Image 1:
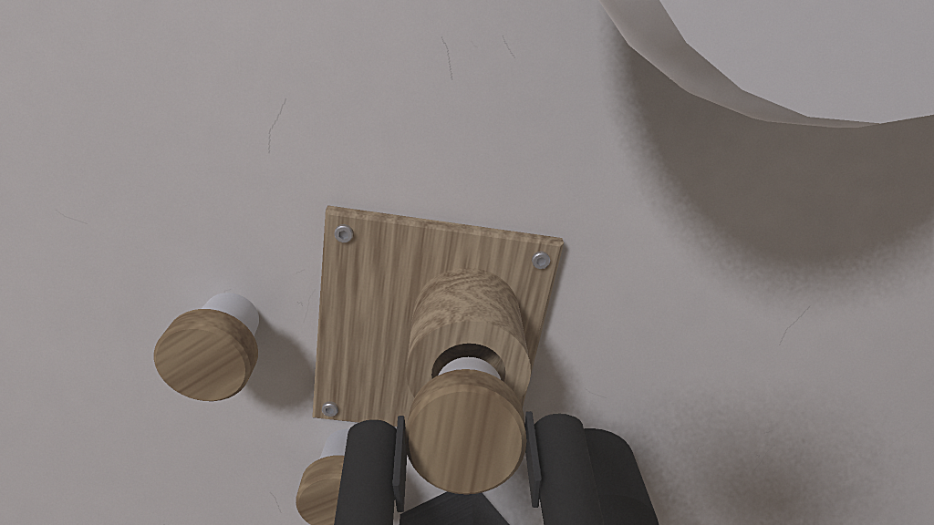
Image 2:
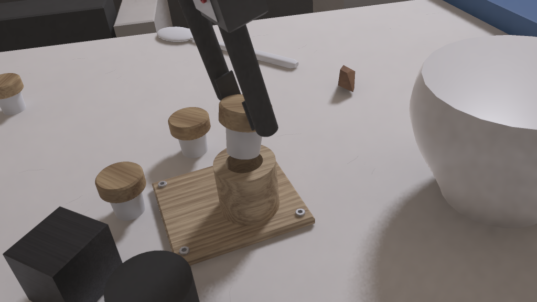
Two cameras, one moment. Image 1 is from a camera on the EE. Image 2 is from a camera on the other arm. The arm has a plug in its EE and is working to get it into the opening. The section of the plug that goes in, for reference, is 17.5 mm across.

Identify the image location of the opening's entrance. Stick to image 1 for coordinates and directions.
(468, 374)
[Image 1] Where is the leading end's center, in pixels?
(468, 388)
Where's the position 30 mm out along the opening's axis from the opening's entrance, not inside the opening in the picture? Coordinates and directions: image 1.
(472, 463)
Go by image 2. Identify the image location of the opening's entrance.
(244, 161)
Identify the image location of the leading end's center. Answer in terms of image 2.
(243, 151)
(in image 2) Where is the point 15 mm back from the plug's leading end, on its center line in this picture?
(244, 122)
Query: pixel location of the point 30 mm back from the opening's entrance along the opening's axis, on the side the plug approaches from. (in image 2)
(236, 108)
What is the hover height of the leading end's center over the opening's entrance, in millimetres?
5.8 mm
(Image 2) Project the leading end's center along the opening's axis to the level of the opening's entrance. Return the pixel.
(244, 161)
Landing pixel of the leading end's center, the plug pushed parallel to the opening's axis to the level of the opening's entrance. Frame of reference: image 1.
(468, 373)
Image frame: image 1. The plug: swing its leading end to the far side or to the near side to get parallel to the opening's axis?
Near side
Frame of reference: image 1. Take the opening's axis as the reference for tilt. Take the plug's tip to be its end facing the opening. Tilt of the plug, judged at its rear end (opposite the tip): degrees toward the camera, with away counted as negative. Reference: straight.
12°
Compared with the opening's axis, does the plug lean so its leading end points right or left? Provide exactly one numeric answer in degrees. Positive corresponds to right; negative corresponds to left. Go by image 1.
3
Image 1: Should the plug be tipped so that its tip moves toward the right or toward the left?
Its tip should move toward the left.
